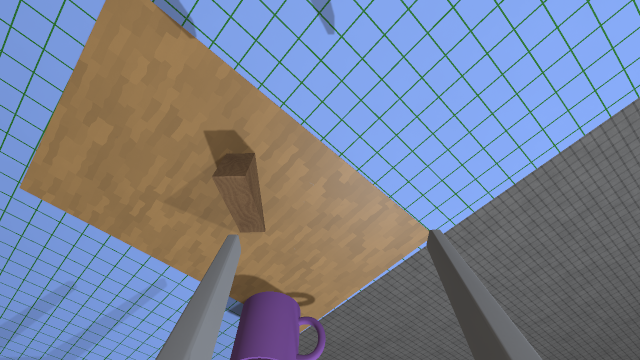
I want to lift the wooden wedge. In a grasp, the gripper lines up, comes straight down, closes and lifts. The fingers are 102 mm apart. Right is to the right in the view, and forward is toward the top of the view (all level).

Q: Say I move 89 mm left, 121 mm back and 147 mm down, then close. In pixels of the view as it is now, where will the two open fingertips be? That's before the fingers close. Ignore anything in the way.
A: (206, 236) and (292, 234)

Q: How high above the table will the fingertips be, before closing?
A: 16 mm

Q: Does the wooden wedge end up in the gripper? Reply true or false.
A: false

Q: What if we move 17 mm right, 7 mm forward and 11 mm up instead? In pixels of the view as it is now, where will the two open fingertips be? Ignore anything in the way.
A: (267, 246) and (472, 241)

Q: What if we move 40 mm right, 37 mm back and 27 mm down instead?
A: (314, 256) and (462, 252)

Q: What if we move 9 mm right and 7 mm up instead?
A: (253, 250) and (448, 245)

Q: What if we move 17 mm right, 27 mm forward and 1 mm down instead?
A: (267, 199) and (470, 194)
